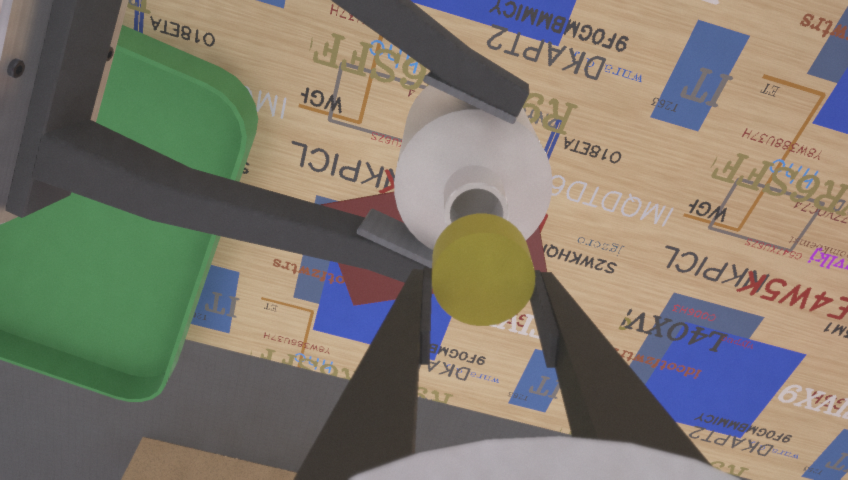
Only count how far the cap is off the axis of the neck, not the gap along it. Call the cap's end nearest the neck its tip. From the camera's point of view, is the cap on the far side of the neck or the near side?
The far side
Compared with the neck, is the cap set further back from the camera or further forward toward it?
Further back
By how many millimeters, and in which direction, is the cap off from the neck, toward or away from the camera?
3.3 mm away from the camera
